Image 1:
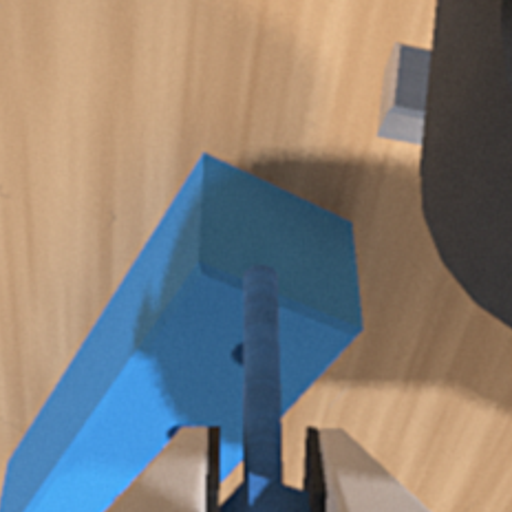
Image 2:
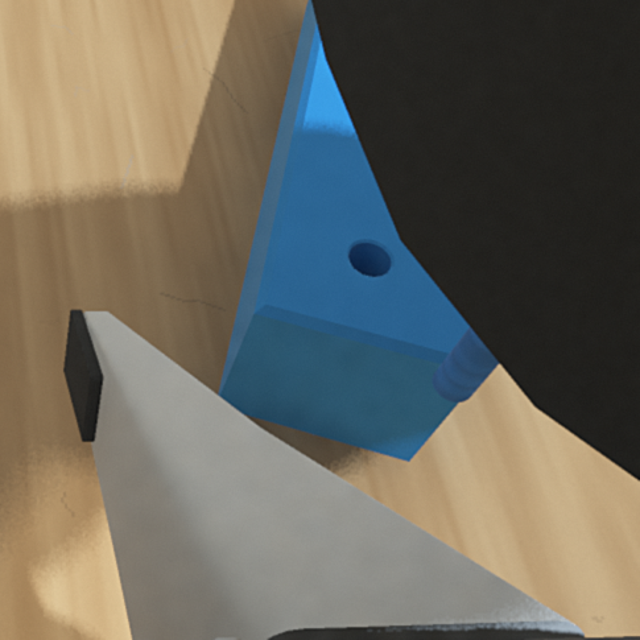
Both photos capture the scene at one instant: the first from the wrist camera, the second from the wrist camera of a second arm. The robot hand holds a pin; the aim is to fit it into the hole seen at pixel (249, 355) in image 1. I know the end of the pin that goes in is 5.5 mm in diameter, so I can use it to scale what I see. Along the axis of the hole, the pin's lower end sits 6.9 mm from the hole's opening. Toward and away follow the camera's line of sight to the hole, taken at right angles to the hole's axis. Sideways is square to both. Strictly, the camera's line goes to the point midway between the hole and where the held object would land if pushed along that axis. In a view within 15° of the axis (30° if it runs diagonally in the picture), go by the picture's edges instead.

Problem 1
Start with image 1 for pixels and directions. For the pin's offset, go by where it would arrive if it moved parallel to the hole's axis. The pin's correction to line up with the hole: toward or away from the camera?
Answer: Away
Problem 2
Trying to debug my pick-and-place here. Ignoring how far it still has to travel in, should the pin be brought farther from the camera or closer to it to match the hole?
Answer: Farther
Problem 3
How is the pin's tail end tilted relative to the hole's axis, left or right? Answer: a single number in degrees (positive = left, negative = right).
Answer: 0.0
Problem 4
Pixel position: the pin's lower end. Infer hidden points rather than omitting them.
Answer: [260, 275]
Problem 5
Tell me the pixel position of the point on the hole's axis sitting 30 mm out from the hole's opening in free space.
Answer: [250, 487]
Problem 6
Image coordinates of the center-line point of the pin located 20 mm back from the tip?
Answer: [261, 367]
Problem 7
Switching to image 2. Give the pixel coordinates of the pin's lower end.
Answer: [451, 386]
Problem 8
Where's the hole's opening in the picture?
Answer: [370, 258]
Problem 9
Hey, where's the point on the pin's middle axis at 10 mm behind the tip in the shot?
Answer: [481, 348]
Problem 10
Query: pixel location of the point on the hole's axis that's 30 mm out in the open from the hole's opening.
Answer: [443, 125]
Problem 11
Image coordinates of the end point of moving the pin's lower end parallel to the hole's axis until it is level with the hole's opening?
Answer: [432, 409]
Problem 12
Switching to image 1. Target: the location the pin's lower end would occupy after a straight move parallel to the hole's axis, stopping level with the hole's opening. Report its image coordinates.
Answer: [260, 247]
